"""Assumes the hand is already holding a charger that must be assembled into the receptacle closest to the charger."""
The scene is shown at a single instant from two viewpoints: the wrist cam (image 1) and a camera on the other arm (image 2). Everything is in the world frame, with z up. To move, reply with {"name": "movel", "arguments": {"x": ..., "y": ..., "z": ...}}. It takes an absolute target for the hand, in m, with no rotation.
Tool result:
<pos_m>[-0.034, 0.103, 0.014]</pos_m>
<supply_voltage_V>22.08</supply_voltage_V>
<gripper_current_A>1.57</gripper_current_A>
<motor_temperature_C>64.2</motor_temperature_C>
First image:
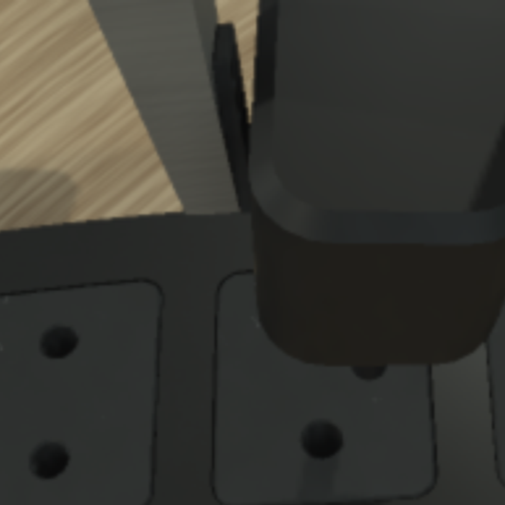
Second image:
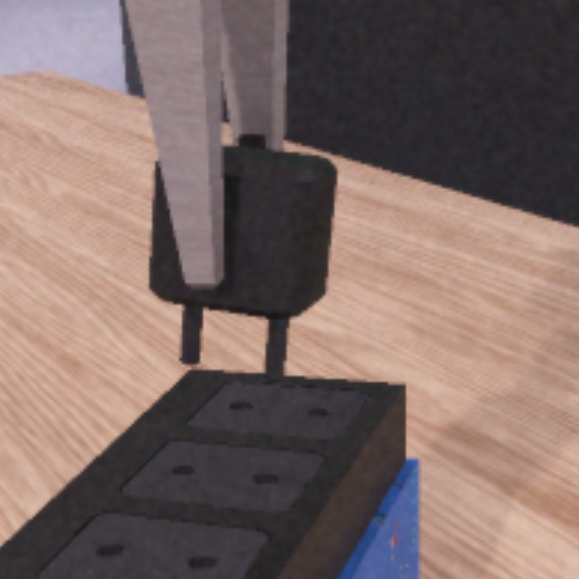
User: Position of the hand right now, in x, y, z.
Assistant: [-0.034, 0.103, 0.014]
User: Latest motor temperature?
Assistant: 64.2 C
